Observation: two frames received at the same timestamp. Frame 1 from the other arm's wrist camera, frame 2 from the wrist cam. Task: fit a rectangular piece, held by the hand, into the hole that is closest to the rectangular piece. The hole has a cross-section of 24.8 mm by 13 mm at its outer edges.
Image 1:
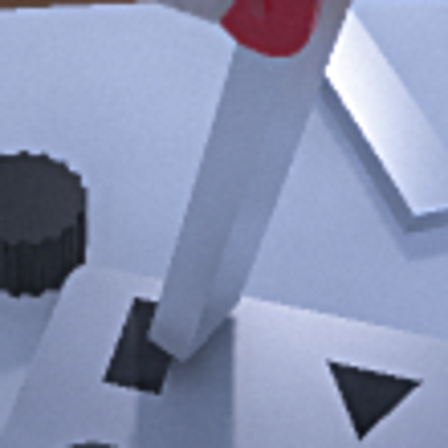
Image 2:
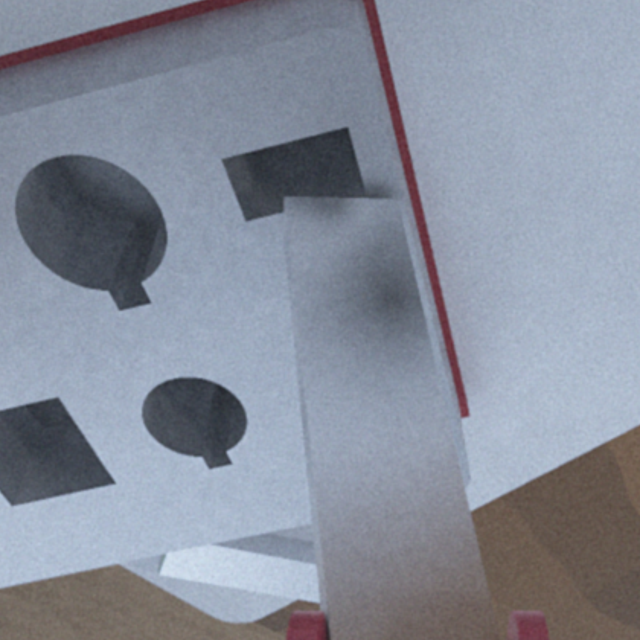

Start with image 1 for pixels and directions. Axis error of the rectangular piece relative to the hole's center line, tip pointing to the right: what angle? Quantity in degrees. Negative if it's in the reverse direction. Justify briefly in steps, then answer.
Tip at (192, 323)
50 mm back along its center line: (246, 167)
If it were straight, that would be at (194, 162)
The difference has a component of 51.8 px to the right
At about 5.22 px/mm, that's 51.8 / 5.22 = 9.9 mm
Its rear end leans asin(9.9 / 50) = 11° that way, so its tip points to the left
So: -11

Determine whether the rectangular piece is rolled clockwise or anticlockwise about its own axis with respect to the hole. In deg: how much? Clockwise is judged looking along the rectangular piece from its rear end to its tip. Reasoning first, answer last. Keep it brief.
Across its tip, its midline runs from (177, 313) to (207, 333)
Matched to the hole, that would run from (175, 317) to (209, 329)
So it's rolled about 19° clockwise
So: clockwise, 19 degrees

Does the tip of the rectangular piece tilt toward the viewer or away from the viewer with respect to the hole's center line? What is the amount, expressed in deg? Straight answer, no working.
away, 1 degree

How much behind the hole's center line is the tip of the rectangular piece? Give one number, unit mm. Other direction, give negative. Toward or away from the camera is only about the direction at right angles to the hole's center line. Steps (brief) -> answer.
Image 1: tip at (192, 323), hole at (146, 344)
Image 2: tip at (339, 217), hole at (295, 175)
Let g be the gap along the axis, d the offset away from image 1's camera, and s the offset to the right in image 1
s ≈ 10.2 mm
In image 1 it looks 4.3 mm out along the axis: 0.6 g + 0.8 d - 0.02 s = 4.3
In image 2 it looks 6.3 mm out along the axis: 0.4 g - 0.57 d + 0.72 s = 6.3
Solving: g = 2.6 mm, d = 3.7 mm
So: 3.7
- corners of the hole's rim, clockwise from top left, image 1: (134, 296), (189, 308), (159, 395), (102, 382)
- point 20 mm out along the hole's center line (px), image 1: (144, 287)
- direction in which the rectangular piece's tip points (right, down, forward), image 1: [-0.14, 0.57, 0.81]
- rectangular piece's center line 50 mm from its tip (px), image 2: (370, 407)
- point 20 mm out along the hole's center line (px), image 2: (291, 224)
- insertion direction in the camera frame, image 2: [-0.07, -0.70, 0.71]
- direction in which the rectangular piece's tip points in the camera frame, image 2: [-0.15, -0.81, 0.57]
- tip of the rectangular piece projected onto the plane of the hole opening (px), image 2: (339, 210)
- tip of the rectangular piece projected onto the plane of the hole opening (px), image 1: (192, 331)

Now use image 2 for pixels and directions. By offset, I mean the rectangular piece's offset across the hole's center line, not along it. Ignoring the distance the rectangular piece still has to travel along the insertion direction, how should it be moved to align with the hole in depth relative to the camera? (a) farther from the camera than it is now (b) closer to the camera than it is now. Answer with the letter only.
b

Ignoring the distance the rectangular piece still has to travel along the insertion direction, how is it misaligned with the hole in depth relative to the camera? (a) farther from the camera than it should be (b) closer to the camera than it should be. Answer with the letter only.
a

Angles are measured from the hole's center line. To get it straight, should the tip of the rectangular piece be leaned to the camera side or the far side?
Lean it 10° to the far side.

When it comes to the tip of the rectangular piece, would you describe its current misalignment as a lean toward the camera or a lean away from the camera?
Toward
